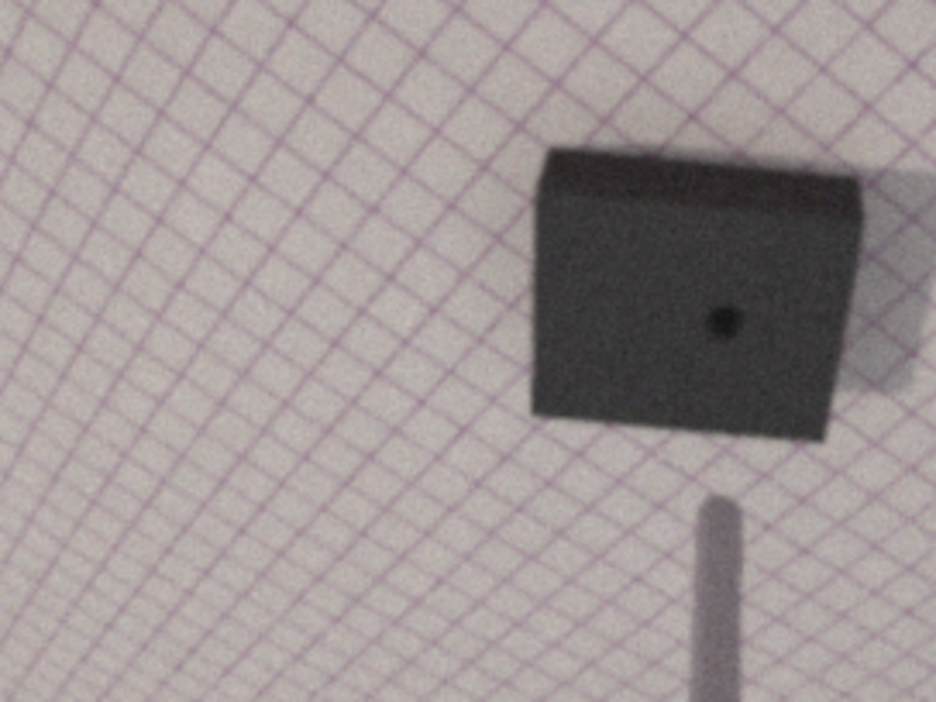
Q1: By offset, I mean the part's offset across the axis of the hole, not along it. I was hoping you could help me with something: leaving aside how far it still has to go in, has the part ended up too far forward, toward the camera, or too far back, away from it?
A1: forward
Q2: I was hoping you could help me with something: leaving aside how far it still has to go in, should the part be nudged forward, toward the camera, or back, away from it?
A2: back
